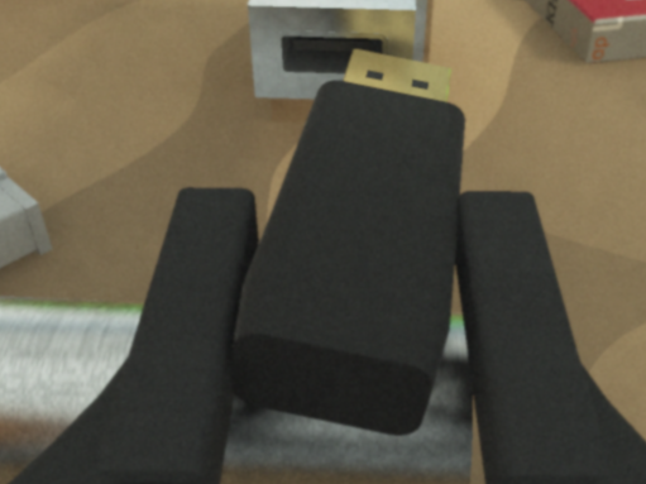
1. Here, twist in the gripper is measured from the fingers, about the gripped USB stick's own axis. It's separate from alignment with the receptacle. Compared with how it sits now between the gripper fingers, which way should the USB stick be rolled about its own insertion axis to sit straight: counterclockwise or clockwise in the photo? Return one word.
counterclockwise
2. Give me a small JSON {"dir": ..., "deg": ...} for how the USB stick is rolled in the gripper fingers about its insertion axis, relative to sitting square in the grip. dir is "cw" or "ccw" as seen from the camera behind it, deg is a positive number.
{"dir": "cw", "deg": 8}
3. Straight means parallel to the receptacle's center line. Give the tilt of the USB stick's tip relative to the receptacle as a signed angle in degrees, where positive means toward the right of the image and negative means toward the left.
+6°
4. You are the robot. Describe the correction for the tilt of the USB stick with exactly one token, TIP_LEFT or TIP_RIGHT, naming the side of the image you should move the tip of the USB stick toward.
TIP_LEFT
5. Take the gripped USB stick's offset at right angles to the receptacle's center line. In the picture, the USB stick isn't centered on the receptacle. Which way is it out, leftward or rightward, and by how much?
Rightward, 8.4 mm
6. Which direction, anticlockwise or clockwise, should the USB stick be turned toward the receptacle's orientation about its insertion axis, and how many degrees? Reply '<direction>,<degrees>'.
anticlockwise,8
